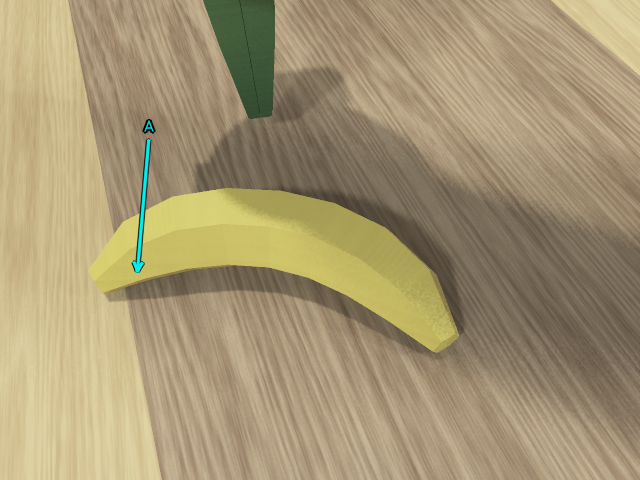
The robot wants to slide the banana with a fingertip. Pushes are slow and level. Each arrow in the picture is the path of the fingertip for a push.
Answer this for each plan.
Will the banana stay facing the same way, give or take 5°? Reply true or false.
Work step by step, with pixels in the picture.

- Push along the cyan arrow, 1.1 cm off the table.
Center of mass: [275, 247]
Path: [148, 140] to [137, 270]
Looking along the push, its line passes 5.0 cm right of the center of mass.
Pushing on the right turns it counterclockwise.
Answer: false
